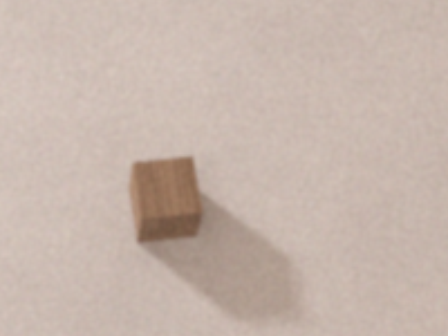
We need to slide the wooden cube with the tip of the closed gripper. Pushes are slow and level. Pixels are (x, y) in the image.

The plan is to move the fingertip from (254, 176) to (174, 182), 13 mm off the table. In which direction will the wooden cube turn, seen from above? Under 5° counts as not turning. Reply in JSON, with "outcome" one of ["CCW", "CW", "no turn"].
{"outcome": "CCW"}
